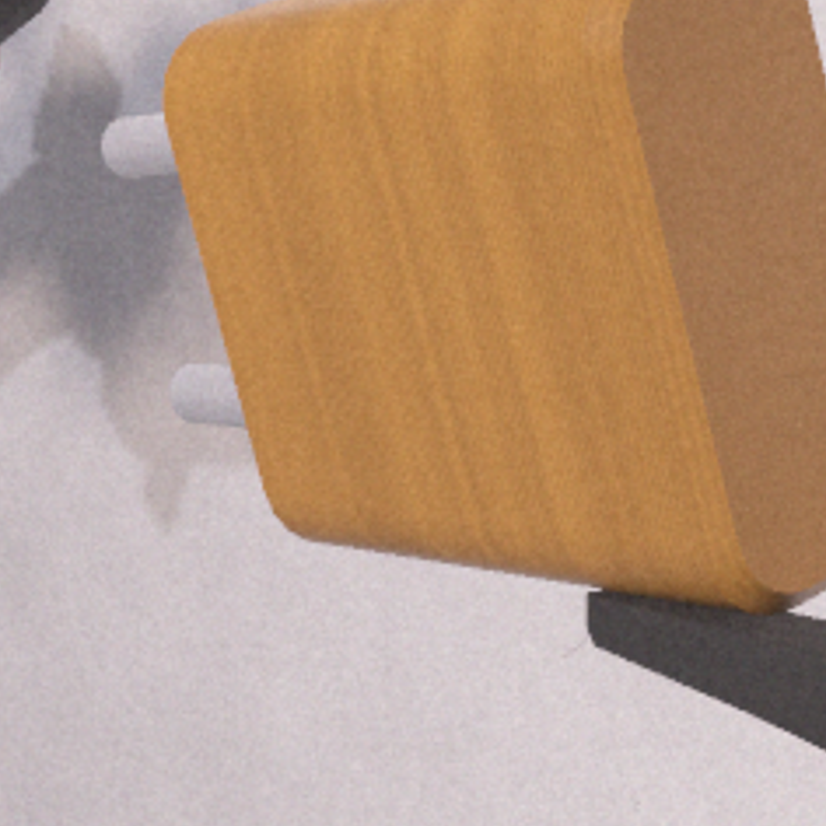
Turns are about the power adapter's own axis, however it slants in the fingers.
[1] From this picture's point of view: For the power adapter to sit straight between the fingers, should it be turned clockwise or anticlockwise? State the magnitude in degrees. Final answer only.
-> Clockwise, 16 degrees
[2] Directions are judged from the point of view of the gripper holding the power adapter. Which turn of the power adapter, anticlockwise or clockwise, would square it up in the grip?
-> Clockwise
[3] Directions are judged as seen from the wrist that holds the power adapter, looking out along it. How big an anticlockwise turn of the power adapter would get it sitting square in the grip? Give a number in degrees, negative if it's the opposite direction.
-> -16
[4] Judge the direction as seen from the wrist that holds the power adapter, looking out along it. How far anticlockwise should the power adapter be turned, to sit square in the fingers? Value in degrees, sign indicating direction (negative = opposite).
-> -16
